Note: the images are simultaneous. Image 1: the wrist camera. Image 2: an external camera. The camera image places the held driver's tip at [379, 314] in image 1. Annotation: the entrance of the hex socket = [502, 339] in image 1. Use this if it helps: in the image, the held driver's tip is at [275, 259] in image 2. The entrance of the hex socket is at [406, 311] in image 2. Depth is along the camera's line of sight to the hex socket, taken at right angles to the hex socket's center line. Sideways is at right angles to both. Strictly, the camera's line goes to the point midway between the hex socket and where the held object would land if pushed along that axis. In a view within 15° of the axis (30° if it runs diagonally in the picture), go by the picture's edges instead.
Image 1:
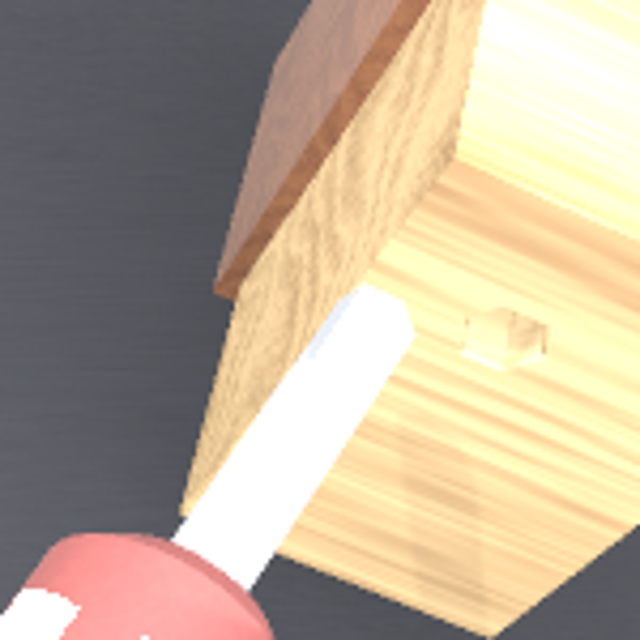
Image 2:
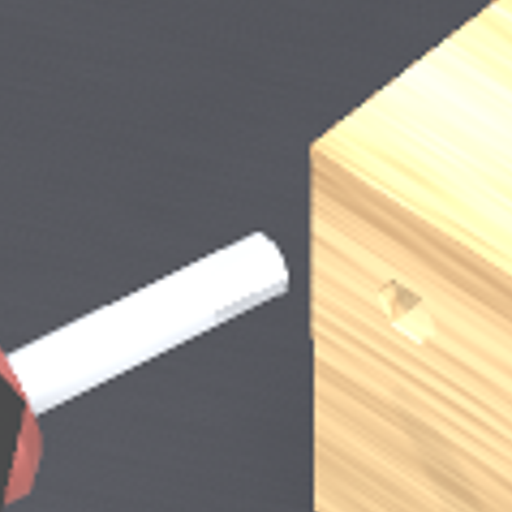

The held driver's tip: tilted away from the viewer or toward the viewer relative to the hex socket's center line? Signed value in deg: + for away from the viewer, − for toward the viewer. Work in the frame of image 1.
2
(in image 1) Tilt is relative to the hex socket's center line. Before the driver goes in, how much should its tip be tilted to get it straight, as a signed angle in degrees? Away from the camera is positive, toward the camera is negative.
-2°
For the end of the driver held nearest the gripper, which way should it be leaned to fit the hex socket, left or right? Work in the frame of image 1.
right
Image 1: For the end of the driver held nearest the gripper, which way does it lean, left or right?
left
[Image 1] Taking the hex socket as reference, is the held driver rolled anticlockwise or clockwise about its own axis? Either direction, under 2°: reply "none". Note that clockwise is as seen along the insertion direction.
Anticlockwise
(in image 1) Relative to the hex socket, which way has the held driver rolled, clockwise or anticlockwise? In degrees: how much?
Anticlockwise, 16°
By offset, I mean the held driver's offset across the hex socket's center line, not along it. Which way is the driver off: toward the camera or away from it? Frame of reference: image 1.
Toward the camera, 9.1 mm.
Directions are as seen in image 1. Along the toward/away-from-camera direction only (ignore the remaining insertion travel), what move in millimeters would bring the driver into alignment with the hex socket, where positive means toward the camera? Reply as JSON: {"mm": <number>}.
{"mm": -9.1}
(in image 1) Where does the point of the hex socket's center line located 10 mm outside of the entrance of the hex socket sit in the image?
[487, 426]
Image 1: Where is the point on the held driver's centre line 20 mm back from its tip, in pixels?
[270, 476]
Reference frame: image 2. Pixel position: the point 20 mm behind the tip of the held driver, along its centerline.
[121, 336]
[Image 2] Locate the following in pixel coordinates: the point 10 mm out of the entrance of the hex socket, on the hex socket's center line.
[347, 360]
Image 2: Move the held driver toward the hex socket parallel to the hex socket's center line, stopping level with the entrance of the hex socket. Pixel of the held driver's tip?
[317, 226]
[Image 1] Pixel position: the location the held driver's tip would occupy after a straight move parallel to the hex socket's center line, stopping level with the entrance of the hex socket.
[393, 253]
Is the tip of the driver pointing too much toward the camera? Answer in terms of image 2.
Yes
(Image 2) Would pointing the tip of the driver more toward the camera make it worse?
Yes
